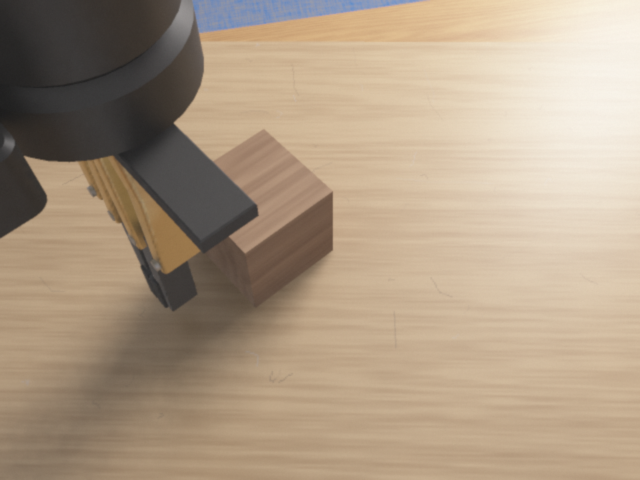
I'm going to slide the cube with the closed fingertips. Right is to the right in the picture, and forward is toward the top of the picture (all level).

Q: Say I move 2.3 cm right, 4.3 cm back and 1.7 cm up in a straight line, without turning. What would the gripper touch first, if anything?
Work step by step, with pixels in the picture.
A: Path of the gripper's tip: [173, 288] to [211, 362]
Height above the table: 1.7 cm to 3.4 cm
Nothing is in the way.
Answer: Nothing
